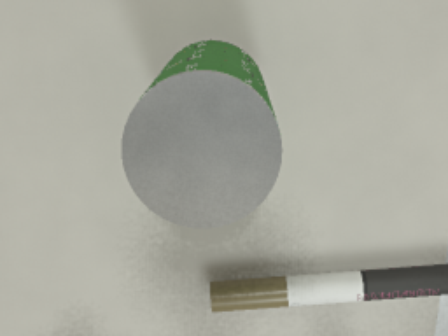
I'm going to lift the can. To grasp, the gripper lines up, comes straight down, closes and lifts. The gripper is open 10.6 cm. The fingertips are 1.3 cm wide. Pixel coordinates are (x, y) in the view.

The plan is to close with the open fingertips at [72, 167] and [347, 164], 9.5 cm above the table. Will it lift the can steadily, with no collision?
Yes.
